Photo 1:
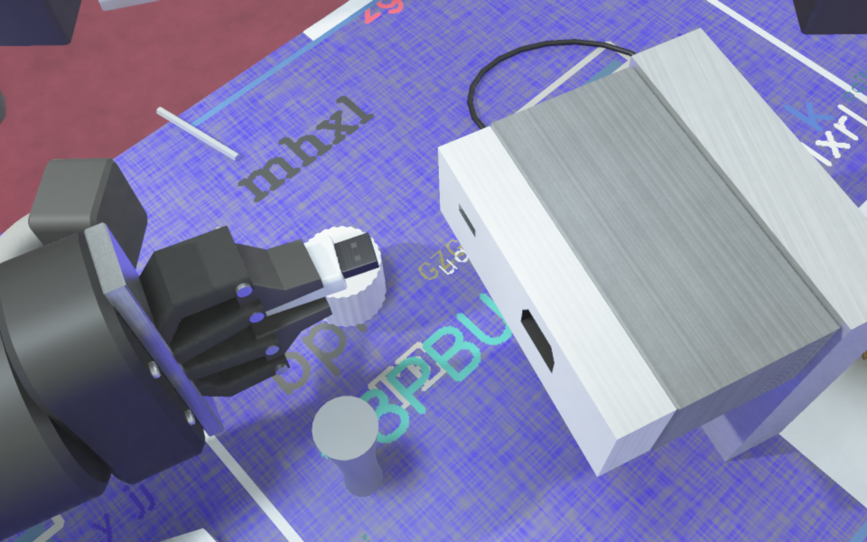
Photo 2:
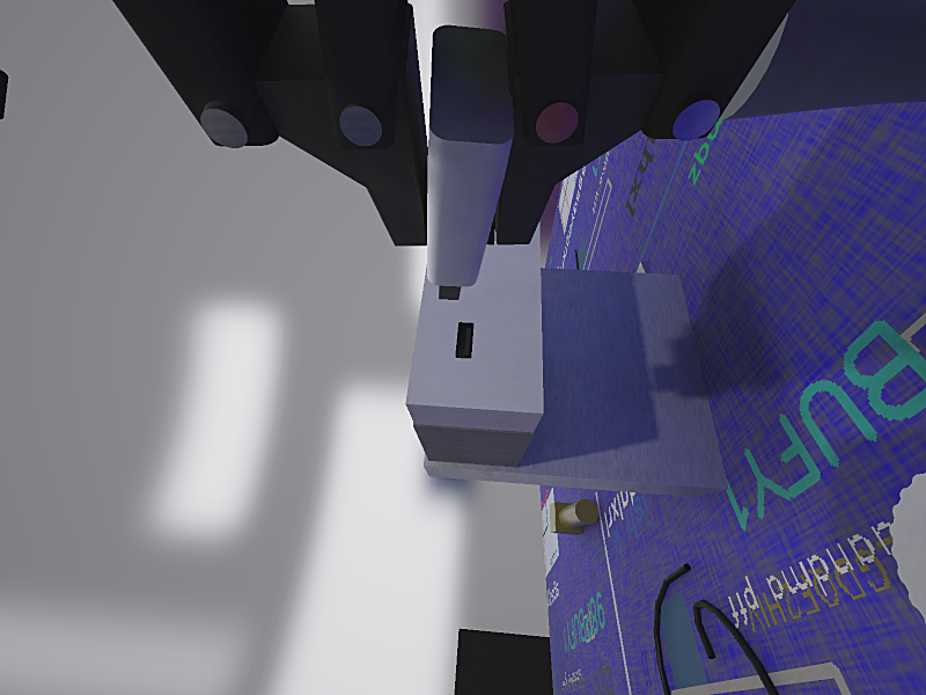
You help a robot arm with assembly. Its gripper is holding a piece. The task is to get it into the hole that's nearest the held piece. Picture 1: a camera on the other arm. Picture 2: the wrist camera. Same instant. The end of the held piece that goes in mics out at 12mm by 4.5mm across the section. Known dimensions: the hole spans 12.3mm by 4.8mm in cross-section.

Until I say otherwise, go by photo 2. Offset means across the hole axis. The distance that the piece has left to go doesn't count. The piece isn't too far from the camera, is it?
No, it isn't.
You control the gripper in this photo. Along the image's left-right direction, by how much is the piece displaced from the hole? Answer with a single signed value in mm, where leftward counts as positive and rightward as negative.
+3.2 mm
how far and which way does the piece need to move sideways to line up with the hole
3.2 mm right
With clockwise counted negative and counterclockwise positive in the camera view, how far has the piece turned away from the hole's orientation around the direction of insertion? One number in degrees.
+5°
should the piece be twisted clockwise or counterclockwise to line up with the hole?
clockwise
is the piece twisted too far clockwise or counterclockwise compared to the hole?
counterclockwise
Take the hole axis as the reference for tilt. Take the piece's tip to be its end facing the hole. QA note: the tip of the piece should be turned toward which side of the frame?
Right
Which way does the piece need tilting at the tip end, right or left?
Right
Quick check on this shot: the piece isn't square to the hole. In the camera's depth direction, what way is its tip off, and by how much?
Away from the camera, 10°
